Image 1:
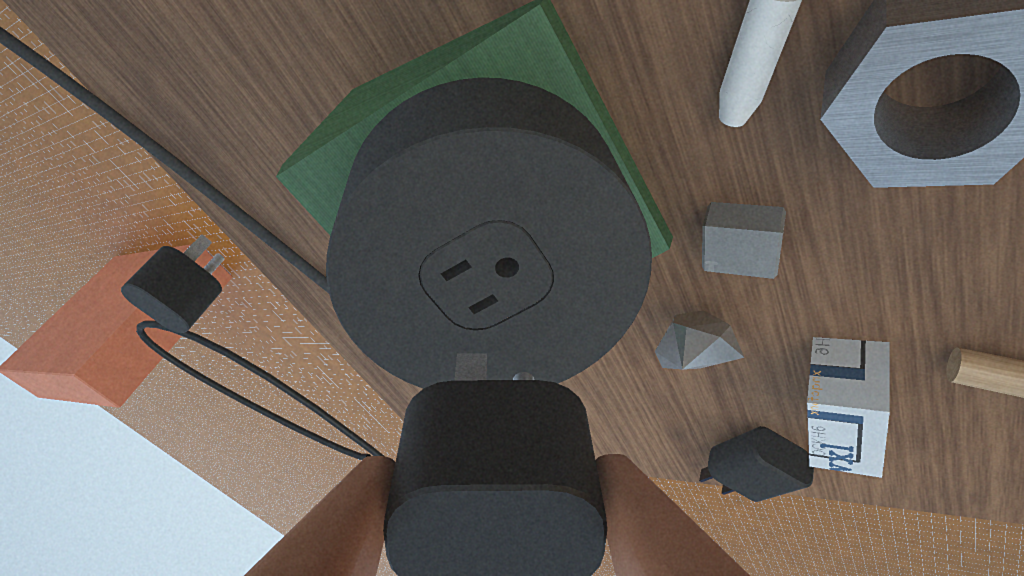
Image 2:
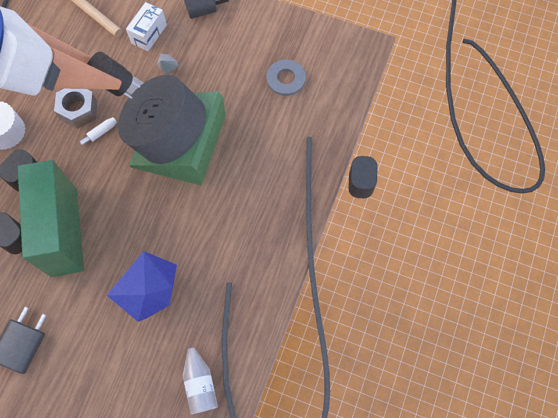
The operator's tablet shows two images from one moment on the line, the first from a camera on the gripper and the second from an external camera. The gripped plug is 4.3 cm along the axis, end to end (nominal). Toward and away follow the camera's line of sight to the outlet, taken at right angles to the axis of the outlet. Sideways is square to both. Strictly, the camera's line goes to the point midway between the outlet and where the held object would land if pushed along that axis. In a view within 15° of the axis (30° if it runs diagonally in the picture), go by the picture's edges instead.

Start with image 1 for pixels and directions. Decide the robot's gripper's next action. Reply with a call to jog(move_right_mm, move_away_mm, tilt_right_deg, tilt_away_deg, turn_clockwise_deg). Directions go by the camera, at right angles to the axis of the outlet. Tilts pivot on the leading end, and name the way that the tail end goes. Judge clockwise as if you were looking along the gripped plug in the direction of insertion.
jog(-0.1, -5.4, 3, 7, -32)
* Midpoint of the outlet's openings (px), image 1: [487, 278]
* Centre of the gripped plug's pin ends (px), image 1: [496, 379]
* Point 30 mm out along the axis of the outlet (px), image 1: [493, 357]
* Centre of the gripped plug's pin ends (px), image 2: [132, 89]
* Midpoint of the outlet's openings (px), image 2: [149, 111]
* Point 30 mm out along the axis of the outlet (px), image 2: [129, 94]
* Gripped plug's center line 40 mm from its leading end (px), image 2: [100, 68]
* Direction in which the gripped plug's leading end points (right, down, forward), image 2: [0.51, 0.30, 0.80]
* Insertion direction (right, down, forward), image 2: [0.48, 0.42, 0.77]
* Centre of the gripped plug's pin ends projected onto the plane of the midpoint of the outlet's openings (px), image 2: [152, 107]
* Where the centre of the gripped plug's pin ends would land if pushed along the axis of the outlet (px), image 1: [489, 295]
